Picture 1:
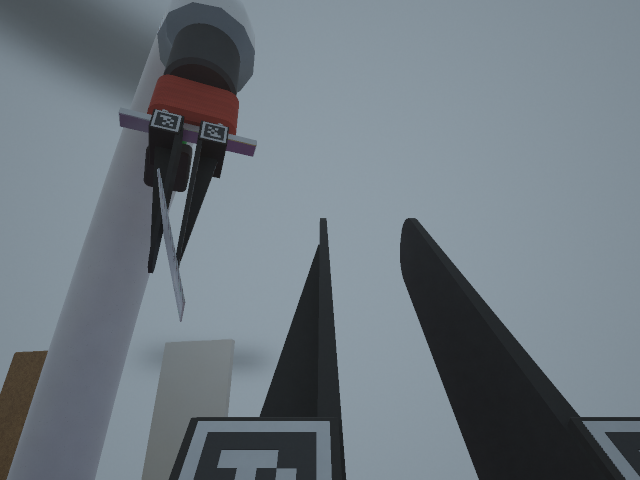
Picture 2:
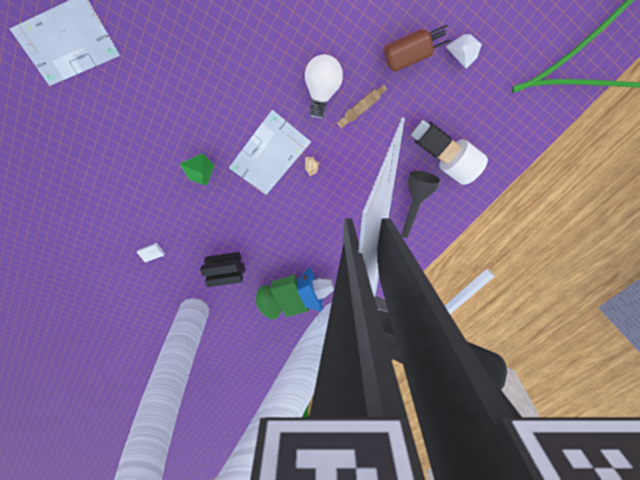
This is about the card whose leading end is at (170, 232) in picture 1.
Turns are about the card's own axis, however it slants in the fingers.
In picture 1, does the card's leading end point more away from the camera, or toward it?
toward
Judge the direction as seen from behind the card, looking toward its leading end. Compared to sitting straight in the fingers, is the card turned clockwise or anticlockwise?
clockwise
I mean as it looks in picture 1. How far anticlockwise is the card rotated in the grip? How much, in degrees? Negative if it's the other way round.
19
